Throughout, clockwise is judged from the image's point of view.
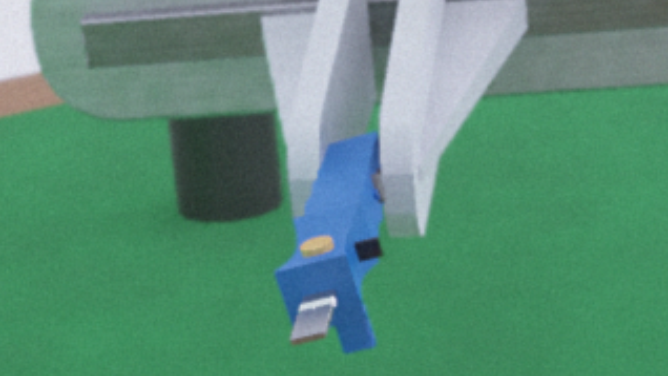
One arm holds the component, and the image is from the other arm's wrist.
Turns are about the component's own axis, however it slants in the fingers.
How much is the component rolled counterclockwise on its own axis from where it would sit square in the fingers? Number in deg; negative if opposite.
12
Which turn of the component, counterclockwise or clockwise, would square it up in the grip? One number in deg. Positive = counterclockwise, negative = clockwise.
-12
